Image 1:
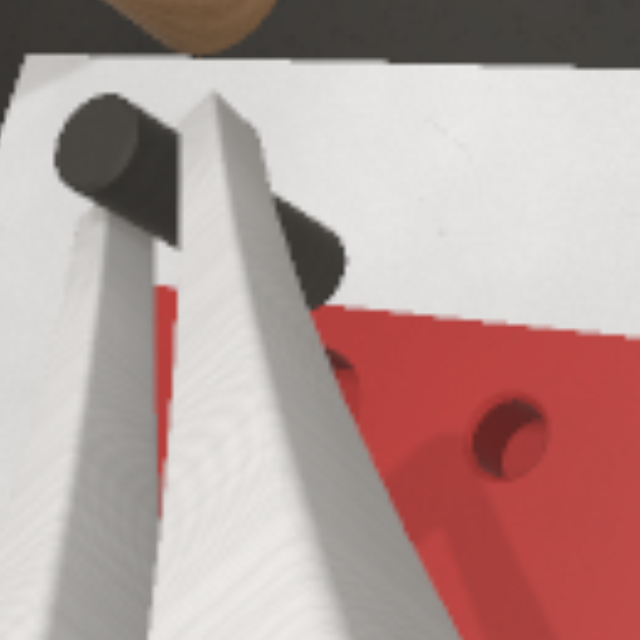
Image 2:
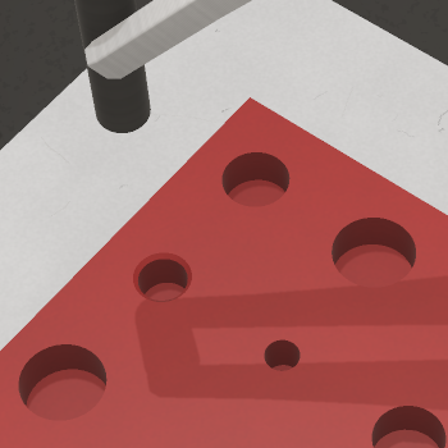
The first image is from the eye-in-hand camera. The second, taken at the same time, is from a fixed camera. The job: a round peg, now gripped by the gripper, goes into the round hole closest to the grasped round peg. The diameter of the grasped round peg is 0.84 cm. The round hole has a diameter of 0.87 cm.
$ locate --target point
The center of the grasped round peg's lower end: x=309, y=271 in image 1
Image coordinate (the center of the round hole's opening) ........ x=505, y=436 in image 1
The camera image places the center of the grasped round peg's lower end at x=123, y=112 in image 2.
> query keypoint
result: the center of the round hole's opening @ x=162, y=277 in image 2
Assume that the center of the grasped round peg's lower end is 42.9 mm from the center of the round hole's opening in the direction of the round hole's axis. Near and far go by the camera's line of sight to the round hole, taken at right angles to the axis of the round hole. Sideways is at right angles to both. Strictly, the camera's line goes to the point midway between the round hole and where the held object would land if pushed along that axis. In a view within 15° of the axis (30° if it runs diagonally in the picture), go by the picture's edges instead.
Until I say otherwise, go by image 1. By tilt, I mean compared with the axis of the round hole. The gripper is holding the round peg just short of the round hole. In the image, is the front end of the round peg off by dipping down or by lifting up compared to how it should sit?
up
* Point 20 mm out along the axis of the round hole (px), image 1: x=419, y=380
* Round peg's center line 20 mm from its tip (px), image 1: x=179, y=192
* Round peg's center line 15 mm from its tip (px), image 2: x=113, y=50
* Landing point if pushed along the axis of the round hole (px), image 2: x=148, y=268
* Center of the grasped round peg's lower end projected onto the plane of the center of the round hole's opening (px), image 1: x=512, y=408
